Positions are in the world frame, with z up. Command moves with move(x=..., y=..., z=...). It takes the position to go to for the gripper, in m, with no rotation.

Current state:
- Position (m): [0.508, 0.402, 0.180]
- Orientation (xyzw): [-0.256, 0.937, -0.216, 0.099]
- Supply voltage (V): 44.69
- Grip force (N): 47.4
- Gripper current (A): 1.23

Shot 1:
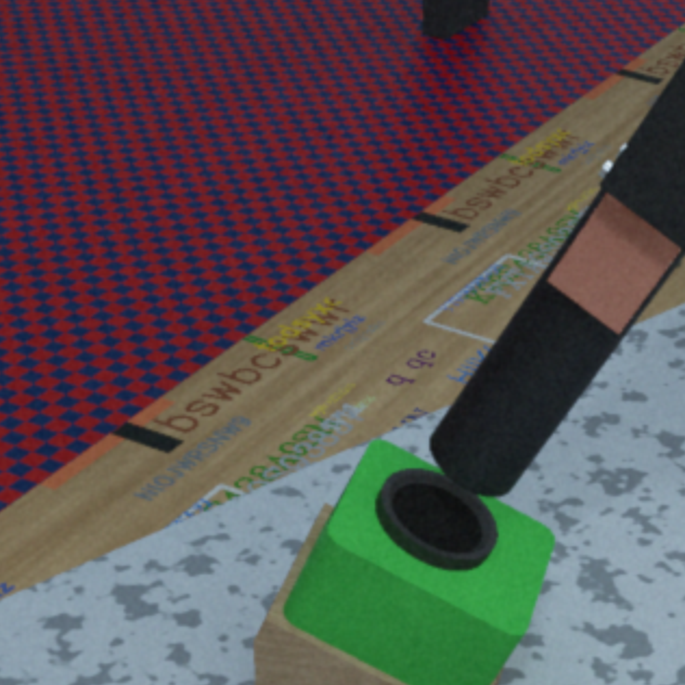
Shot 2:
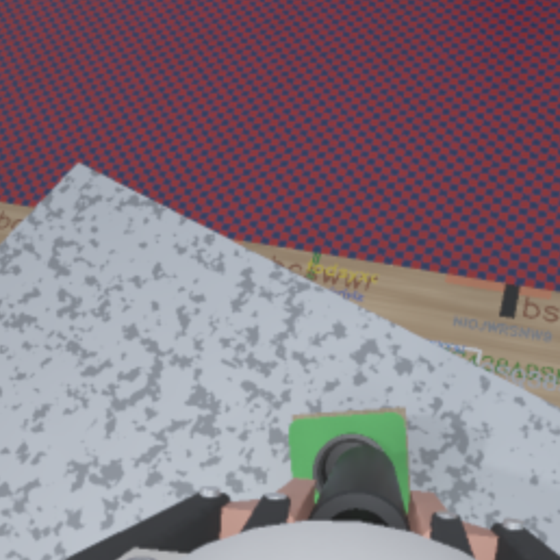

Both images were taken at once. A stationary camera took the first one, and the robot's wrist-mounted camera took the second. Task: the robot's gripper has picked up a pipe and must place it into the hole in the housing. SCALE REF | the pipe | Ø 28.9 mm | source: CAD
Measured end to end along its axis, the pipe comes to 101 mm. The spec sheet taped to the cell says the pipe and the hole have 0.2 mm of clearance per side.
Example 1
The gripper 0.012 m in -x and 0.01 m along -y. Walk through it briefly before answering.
Now at [0.508, 0.402, 0.180]
Move by [-0.012, -0.010, 0.000]
x: 0.508 - 0.012 = 0.496
y: 0.402 - 0.010 = 0.392
z: 0.180 + 0.000 = 0.180
Answer: move(x=0.496, y=0.392, z=0.180)
